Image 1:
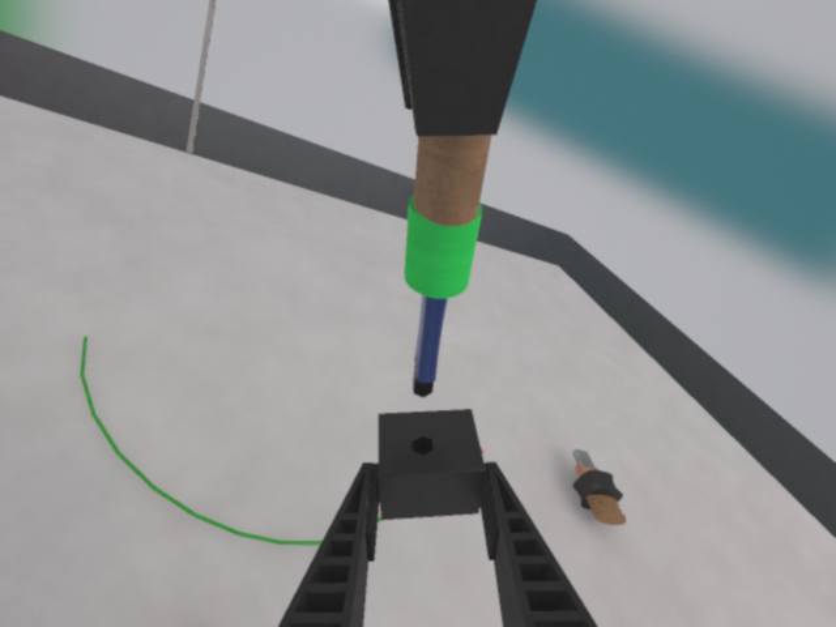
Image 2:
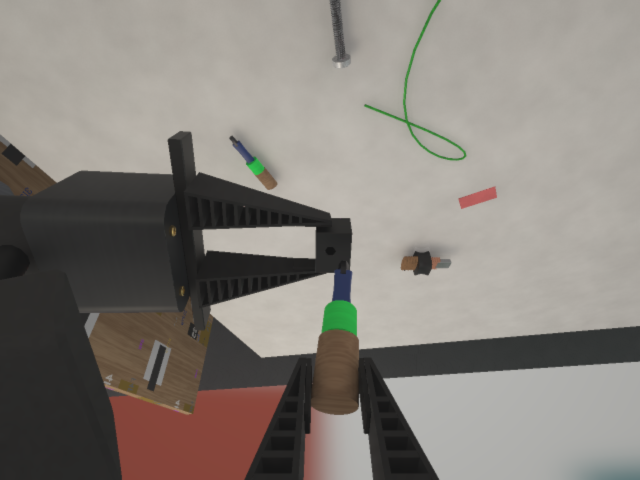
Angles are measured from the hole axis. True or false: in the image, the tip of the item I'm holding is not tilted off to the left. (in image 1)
False
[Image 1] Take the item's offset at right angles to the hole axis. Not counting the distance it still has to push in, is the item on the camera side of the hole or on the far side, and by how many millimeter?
On the far side, 6.7 mm.
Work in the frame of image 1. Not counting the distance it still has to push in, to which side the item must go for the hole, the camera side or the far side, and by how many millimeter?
To the camera side, 6.7 mm.
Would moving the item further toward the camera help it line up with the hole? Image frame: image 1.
Yes
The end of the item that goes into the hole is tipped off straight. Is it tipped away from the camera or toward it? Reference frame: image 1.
away
